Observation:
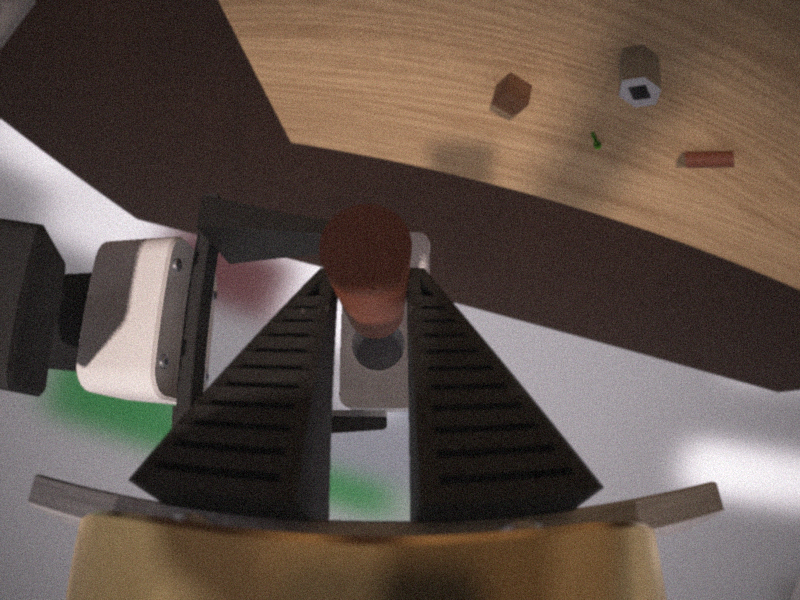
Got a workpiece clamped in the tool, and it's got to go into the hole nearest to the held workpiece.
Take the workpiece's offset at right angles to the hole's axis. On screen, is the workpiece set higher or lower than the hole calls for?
higher
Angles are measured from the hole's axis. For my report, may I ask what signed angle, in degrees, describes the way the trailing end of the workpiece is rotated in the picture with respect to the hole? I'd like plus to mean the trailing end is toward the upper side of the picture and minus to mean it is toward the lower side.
-4°
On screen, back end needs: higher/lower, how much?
Higher, 4°
